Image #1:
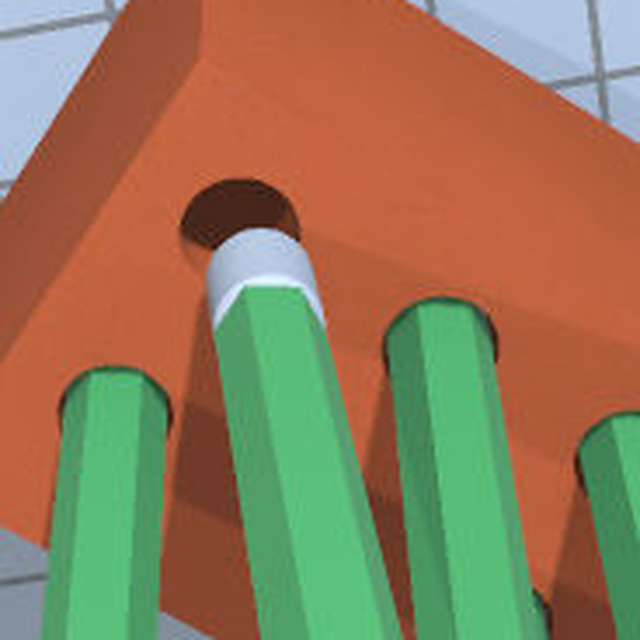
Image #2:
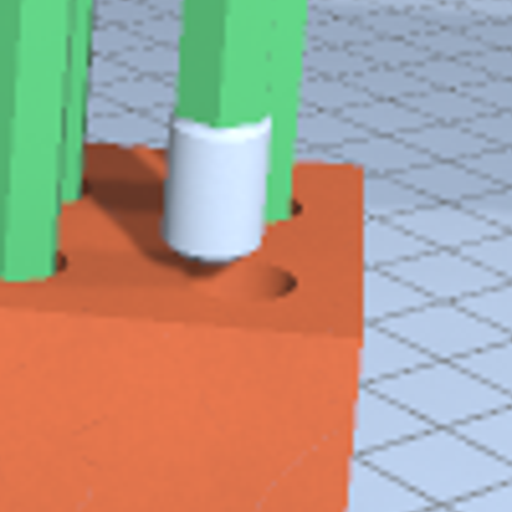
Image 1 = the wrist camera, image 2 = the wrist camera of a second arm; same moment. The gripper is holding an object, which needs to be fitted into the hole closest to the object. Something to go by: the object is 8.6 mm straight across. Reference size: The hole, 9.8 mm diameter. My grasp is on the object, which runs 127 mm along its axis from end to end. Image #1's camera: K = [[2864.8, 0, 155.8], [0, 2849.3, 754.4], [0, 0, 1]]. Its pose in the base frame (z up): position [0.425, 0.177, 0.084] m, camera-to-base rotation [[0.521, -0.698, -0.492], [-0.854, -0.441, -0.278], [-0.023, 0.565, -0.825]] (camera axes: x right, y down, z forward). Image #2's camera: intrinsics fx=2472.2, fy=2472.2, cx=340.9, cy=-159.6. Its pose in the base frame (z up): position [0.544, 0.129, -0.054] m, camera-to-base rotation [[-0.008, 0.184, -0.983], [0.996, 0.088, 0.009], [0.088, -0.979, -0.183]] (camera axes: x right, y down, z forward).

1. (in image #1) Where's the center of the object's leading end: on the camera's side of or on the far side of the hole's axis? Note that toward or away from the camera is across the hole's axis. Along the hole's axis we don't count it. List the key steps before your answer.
Image #1: leading end at [258, 275], hole at [239, 234]
Image #2: leading end at [211, 246], hole at [239, 279]
Let g be the gap along the axis, d the offset away from image #1's camera, and s the offset to the right in image #1
s ≈ 1.5 mm
In image #1 it looks 3.3 mm out along the axis: 0.41 g + 0.91 d - 0.01 s = 3.3
In image #2 it looks 2.6 mm out along the axis: 0.93 g + 0.3 d - 0.19 s = 2.6
Solving: g = 2.3 mm, d = 2.6 mm
So: Far side

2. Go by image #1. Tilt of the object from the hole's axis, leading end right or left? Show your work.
Leading end at [258, 275]
50 mm back along its center line: [311, 536]
If it were straight, that would be at [263, 598]
The difference has a component of 47.9 px right
At about 15.33 px/mm, that's 47.9 / 15.33 = 3.1 mm
Its tail end leans asin(3.1 / 50) = 4° that way, so its leading end points left
So: Left

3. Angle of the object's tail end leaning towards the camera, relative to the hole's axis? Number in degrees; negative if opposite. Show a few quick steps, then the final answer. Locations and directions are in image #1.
Leading end at [258, 275]
50 mm back along its center line: [311, 536]
If it were straight, that would be at [263, 598]
The difference has a component of 58.7 px towards the camera
At about 13.13 px/mm, that's 58.7 / 13.13 = 4.5 mm
Its tail end leans asin(4.5 / 50) = 5° that way, so its leading end points away from the camera
So: +5

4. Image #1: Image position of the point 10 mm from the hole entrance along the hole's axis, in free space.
[240, 287]

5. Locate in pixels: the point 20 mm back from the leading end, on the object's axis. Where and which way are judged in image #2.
[227, 27]

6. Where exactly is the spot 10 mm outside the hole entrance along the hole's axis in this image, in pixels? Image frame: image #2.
[248, 166]

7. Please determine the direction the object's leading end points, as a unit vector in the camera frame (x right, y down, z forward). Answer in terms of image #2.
[-0.08, 0.95, 0.29]

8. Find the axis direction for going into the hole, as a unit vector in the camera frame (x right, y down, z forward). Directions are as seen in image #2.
[-0.09, 0.98, 0.18]

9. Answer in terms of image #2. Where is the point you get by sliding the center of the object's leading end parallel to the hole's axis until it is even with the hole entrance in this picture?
[209, 270]

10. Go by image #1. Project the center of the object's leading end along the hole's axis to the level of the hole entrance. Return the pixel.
[258, 264]

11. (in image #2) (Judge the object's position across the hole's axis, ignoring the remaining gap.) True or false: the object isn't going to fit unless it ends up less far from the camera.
True

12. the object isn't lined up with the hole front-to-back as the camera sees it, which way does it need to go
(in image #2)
forward, toward the camera
